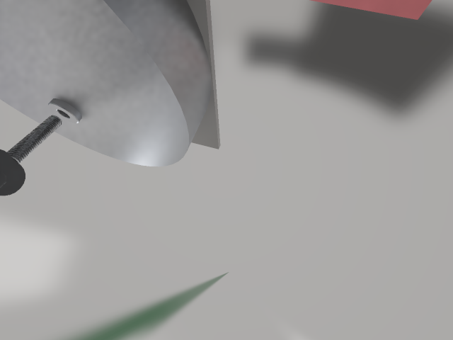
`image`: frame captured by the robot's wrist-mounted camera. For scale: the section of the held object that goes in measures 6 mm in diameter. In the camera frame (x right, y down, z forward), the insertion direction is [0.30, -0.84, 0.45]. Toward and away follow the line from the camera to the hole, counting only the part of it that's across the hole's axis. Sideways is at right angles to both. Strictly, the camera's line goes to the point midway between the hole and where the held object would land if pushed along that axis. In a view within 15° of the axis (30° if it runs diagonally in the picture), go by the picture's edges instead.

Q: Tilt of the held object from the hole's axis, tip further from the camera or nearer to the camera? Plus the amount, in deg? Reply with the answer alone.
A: further, 22 degrees
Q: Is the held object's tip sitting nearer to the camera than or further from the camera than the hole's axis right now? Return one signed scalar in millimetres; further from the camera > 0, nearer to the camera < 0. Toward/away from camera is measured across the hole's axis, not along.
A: -1.9
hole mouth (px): (63, 114)
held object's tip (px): (56, 119)
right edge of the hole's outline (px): (69, 117)
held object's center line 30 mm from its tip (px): (10, 159)
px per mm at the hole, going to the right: 2.4
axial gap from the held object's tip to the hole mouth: 5.3 mm
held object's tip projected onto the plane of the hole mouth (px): (63, 112)
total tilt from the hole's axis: 22 degrees
